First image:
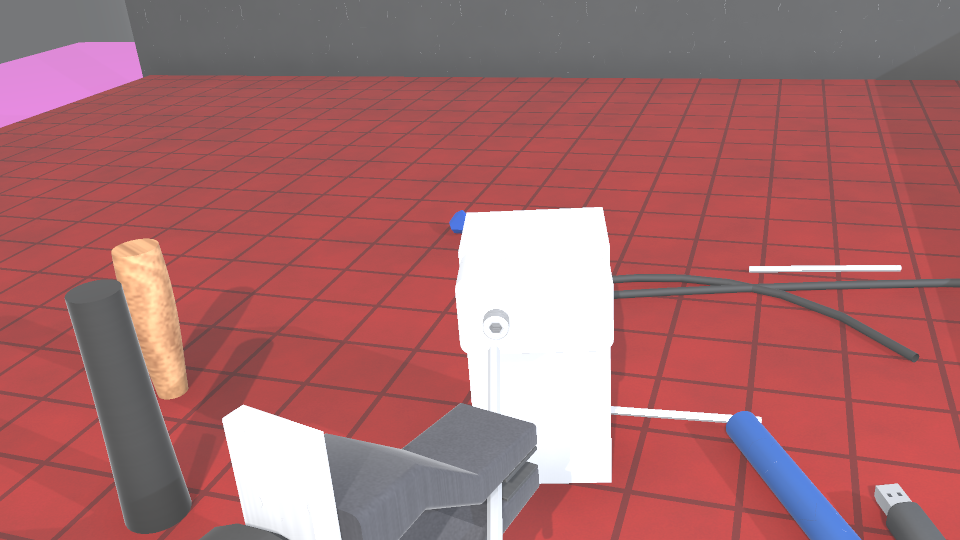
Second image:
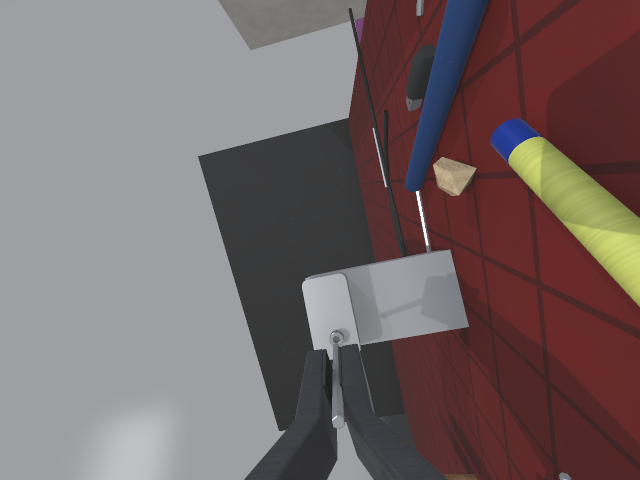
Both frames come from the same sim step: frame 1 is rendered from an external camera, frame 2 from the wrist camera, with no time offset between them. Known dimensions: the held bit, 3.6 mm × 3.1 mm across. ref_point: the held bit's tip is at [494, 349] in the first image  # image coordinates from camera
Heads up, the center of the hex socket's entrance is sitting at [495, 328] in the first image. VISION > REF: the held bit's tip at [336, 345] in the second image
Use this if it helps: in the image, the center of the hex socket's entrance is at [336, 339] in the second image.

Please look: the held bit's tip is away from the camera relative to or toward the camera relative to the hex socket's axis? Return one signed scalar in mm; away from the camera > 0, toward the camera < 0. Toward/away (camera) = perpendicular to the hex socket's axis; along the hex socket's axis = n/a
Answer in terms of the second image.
0
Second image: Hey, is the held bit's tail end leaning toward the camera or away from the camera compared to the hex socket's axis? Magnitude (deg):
4° toward
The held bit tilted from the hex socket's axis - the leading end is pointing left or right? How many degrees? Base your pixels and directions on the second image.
3° left
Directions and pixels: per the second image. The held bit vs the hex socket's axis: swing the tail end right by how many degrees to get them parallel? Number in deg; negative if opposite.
-3
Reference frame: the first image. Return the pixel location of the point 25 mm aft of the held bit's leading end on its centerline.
[494, 400]
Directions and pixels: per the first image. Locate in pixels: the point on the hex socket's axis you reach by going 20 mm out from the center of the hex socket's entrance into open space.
[492, 361]
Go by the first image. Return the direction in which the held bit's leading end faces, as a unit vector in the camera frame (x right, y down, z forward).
[0.00, -0.50, 0.87]
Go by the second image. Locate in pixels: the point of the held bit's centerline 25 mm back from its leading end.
[336, 359]
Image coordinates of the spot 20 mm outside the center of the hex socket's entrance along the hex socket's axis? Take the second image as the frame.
[334, 350]
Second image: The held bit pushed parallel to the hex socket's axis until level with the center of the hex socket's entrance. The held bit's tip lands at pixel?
[337, 339]
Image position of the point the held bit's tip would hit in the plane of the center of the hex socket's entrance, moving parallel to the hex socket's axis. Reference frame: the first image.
[495, 330]
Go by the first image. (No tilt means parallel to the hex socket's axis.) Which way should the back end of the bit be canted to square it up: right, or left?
It should be canted left.
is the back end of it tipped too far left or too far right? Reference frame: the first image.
right
